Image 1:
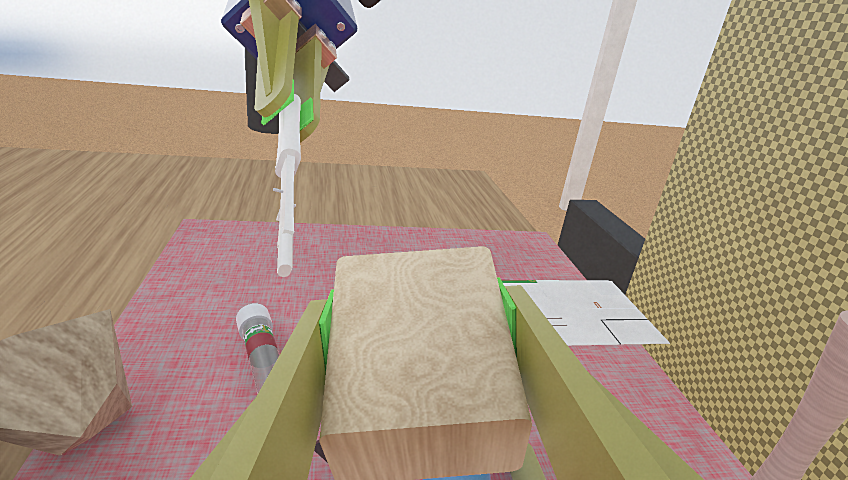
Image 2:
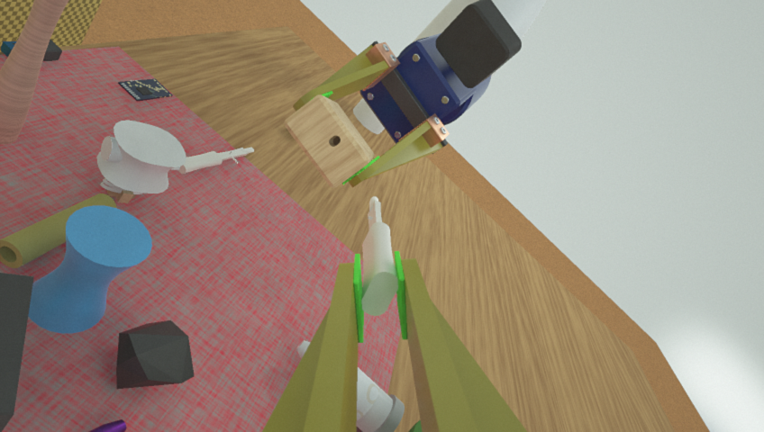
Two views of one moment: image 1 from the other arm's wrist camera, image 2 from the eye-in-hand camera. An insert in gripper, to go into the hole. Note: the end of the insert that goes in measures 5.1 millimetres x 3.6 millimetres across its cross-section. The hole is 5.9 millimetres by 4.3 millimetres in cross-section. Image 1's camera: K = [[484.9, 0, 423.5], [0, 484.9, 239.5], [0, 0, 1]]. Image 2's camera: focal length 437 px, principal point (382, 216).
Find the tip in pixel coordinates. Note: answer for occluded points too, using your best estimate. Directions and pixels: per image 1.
(284, 270)
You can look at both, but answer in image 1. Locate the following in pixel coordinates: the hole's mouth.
(407, 268)
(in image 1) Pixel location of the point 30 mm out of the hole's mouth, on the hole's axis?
(403, 199)
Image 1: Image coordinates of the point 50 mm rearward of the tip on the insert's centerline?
(287, 169)
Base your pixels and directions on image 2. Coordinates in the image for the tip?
(373, 201)
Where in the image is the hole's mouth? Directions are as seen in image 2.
(334, 141)
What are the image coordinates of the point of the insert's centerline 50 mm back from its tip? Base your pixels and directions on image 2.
(375, 235)
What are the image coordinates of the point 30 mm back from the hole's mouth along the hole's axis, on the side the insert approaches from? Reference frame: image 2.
(323, 142)
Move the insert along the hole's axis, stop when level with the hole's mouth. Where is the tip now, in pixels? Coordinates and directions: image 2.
(374, 200)
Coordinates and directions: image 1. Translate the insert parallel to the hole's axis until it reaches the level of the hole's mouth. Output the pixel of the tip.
(282, 281)
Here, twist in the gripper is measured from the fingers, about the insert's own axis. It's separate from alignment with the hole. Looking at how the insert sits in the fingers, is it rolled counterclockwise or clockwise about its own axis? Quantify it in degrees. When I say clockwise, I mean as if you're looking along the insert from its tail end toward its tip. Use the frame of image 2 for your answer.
clockwise, 29°
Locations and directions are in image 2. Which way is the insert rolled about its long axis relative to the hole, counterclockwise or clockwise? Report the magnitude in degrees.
counterclockwise, 28°
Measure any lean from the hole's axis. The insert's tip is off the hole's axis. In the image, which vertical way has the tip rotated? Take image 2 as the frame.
Up
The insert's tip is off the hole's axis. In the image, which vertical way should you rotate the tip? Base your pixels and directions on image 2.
Down
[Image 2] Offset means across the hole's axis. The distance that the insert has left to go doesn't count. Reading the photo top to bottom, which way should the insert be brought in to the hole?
Toward the top
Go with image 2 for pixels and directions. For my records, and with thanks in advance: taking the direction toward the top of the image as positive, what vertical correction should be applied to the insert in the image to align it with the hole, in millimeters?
+28.0 mm
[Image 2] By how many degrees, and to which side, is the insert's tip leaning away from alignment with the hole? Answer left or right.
4 degrees, left
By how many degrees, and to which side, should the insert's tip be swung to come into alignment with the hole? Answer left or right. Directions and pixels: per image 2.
4 degrees, right
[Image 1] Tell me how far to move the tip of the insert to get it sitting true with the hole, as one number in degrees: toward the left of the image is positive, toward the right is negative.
7°
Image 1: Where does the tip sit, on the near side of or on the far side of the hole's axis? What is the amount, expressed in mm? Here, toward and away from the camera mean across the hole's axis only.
far side, 8.2 mm
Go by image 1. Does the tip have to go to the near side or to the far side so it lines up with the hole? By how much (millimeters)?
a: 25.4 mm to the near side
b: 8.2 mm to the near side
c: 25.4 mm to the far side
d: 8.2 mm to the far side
b
